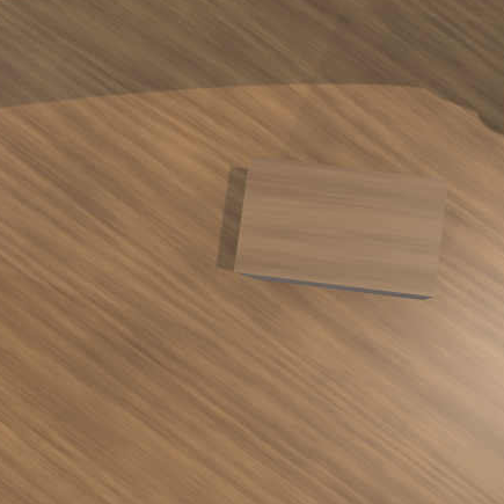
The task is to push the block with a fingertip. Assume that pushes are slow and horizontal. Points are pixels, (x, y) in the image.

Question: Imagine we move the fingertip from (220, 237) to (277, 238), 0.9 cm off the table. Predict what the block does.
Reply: It slides along with almost no turn.
